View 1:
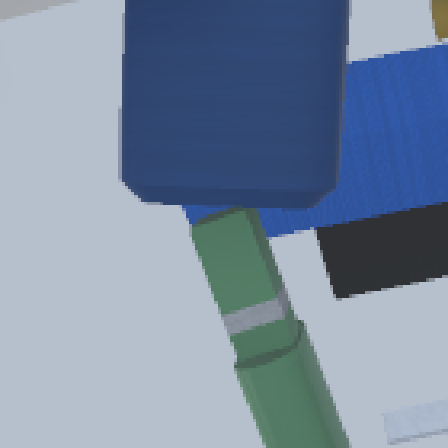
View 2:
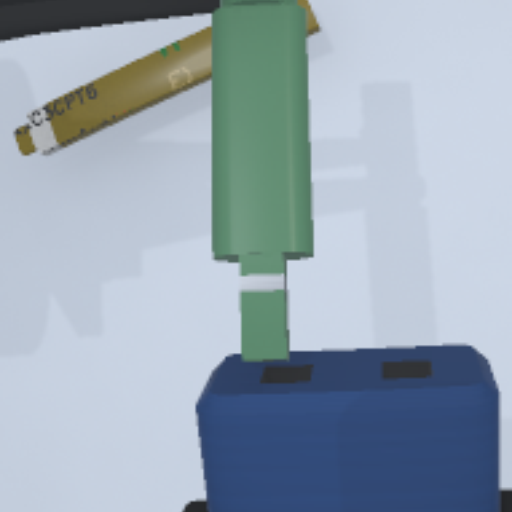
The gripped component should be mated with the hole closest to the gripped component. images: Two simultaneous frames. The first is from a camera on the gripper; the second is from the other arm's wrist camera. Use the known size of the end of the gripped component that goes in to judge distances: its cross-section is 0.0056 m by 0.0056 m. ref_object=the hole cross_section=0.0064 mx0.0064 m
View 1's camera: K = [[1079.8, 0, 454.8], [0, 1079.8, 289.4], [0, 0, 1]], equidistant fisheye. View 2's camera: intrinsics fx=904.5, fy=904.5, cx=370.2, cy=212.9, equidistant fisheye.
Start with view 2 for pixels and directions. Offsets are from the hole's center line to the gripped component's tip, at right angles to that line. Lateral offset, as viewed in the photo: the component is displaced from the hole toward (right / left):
Left
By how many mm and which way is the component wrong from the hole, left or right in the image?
2.4 mm left
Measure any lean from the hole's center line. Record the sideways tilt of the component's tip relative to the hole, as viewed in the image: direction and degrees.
Left, 3°
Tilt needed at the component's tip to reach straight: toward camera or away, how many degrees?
Away, 21°
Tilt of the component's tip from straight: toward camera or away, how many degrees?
Toward, 21°
